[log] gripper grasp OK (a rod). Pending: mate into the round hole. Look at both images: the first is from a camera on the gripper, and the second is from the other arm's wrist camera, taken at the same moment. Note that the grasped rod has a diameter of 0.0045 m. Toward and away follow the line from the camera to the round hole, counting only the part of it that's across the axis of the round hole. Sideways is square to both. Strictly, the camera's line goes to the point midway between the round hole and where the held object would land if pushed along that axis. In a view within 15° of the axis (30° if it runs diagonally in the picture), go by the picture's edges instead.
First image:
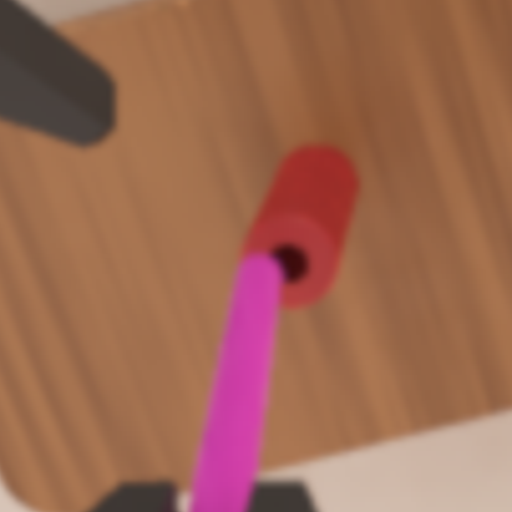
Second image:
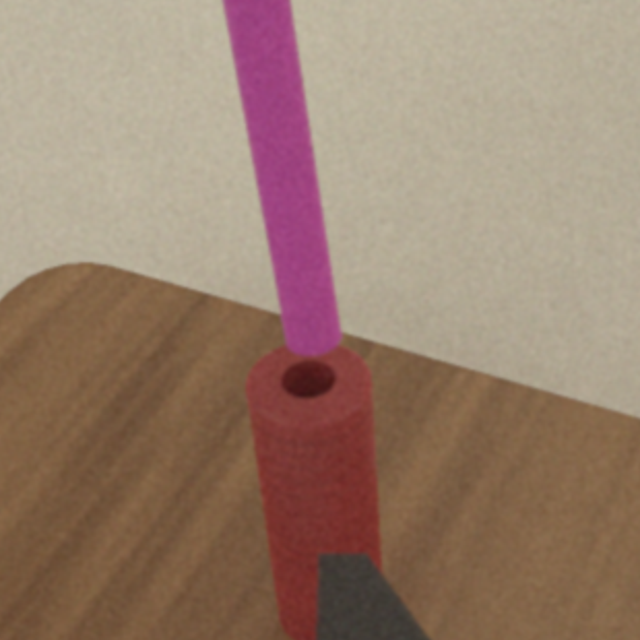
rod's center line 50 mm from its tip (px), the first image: x=220, y=510
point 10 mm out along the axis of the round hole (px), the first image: x=276, y=296
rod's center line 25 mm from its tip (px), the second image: x=265, y=50
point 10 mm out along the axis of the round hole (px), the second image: x=299, y=287
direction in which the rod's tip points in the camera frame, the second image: [0.10, 0.75, 0.65]
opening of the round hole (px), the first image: x=288, y=263
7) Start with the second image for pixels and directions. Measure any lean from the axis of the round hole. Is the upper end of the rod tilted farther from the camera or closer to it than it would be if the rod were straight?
farther
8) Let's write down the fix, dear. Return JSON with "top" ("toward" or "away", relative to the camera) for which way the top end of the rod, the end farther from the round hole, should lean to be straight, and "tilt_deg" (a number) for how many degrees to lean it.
{"top": "toward", "tilt_deg": 3.4}
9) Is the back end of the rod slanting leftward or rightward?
It slants leftward.
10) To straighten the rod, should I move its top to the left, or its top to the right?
Top to the right
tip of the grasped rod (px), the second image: x=313, y=337
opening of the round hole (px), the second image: x=308, y=379
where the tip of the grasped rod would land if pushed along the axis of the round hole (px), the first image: x=267, y=255
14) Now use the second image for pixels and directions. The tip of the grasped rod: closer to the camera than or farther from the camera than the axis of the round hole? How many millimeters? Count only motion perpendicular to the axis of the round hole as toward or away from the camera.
closer, 2 mm
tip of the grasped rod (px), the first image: x=259, y=275
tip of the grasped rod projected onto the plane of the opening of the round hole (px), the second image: x=319, y=397
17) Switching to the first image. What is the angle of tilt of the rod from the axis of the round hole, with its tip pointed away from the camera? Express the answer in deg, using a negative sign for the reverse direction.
2.0
